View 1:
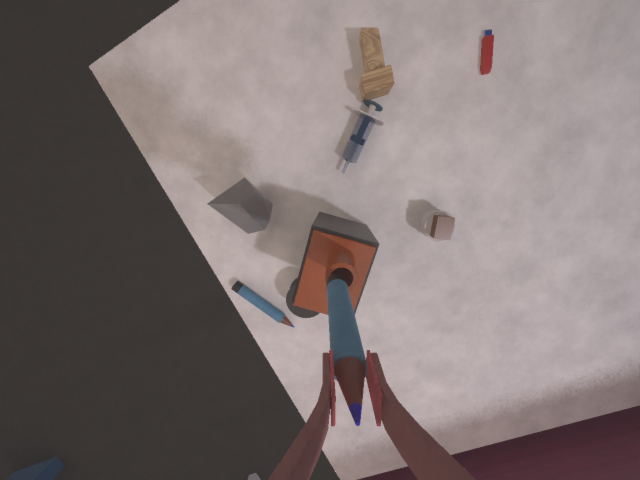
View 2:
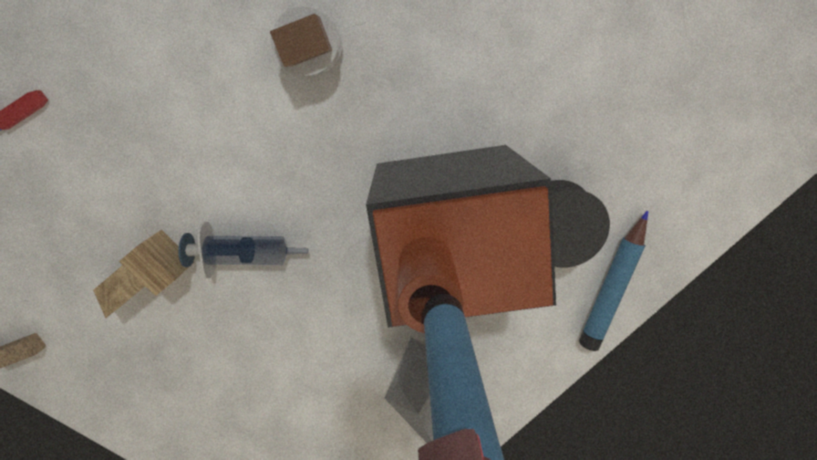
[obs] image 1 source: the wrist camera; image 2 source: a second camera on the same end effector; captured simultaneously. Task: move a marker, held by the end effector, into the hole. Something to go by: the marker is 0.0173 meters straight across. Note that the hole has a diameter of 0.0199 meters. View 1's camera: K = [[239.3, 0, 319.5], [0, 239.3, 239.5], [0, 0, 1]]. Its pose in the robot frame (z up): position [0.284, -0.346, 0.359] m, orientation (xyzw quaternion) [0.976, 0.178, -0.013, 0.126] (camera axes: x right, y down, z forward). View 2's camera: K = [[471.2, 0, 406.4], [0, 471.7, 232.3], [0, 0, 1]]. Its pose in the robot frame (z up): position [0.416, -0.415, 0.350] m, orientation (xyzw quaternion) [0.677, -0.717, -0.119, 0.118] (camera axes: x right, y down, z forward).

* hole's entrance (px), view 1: (341, 278)
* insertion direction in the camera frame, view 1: [0.07, -0.24, 0.97]
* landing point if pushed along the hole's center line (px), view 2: (442, 310)
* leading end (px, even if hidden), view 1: (336, 282)
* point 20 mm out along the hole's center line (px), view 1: (342, 288)
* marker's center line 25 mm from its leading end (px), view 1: (338, 296)
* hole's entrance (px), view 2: (430, 305)
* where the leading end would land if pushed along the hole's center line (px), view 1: (336, 282)
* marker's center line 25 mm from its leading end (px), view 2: (447, 338)
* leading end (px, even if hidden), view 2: (442, 311)
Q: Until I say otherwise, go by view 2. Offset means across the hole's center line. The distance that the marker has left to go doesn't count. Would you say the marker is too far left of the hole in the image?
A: No
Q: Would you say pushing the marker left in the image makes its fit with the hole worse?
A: No
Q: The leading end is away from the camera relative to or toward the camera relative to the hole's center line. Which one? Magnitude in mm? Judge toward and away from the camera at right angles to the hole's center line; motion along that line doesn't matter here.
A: 3 mm away
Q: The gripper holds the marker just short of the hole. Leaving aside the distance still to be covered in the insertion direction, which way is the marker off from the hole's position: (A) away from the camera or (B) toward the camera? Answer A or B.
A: A
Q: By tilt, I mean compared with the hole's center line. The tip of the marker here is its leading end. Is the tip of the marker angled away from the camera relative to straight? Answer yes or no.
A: yes
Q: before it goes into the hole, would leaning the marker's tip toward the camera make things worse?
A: no
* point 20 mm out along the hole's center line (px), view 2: (433, 329)
